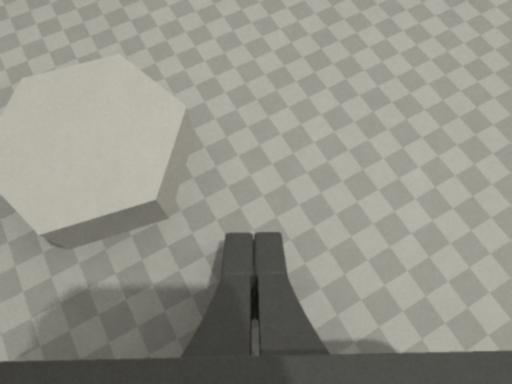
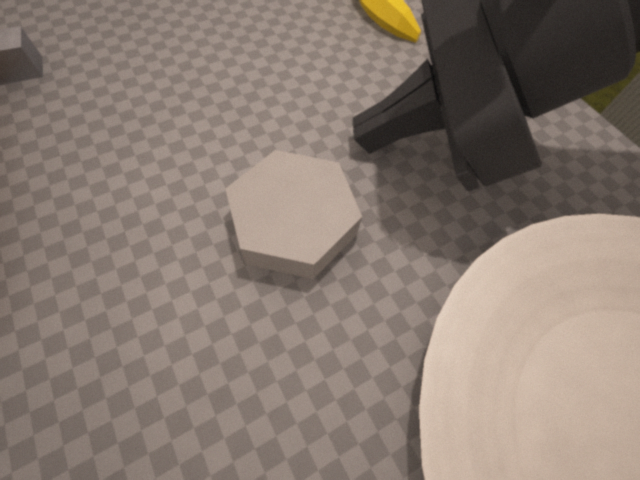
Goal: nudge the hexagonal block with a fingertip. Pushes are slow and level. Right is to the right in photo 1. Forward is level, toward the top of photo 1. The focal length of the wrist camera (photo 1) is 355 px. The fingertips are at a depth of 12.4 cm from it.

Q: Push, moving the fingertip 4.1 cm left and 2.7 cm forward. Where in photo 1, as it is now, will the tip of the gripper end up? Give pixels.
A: (145, 182)

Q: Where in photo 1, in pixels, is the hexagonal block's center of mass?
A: (95, 148)

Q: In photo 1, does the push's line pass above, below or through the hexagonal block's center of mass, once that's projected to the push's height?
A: Through it

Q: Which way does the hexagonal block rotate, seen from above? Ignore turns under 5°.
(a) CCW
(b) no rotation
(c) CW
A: b
